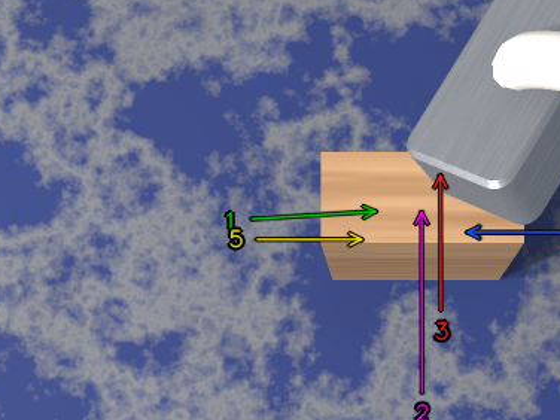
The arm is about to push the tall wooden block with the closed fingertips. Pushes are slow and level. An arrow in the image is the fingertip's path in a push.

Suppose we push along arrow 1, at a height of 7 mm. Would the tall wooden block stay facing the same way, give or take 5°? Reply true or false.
false
